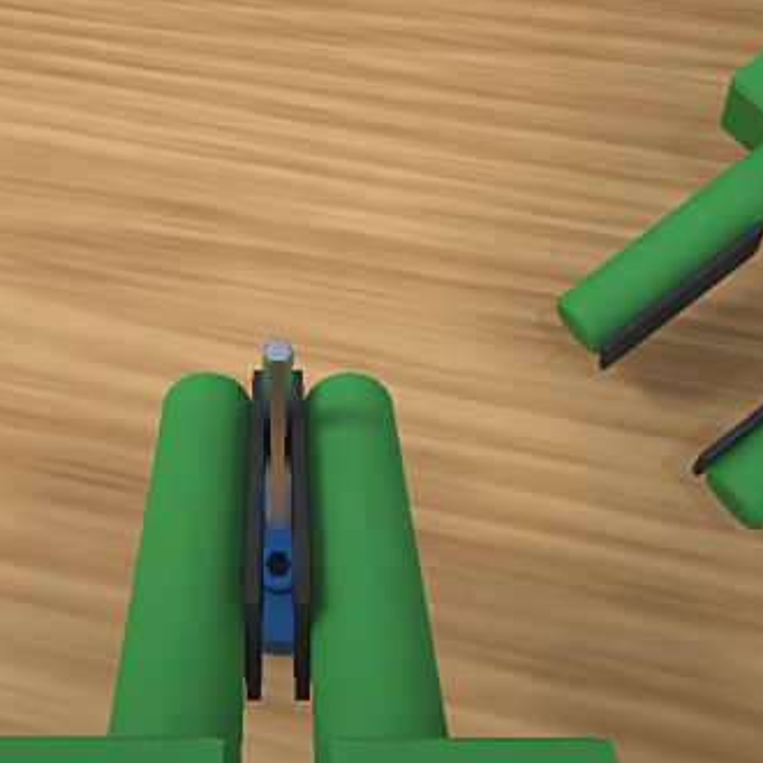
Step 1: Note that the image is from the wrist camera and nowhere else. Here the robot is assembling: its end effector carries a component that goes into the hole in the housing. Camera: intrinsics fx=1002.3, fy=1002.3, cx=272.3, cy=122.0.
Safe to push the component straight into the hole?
Yes. It's lined up and straight, so push it straight in.
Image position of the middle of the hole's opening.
[278, 563]
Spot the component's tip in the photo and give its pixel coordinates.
[278, 518]
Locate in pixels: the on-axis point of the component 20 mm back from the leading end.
[278, 460]
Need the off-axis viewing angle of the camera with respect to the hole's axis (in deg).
18.0
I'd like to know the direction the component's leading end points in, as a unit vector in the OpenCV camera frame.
[0.01, 0.67, 0.75]
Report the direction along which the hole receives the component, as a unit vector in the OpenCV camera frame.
[0.01, 0.67, 0.75]
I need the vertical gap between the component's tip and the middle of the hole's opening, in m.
0.0183
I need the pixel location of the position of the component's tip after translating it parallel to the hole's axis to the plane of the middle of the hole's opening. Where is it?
[278, 562]
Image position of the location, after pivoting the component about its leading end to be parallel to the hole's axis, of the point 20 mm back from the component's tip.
[278, 460]
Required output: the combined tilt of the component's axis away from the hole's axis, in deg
0.0
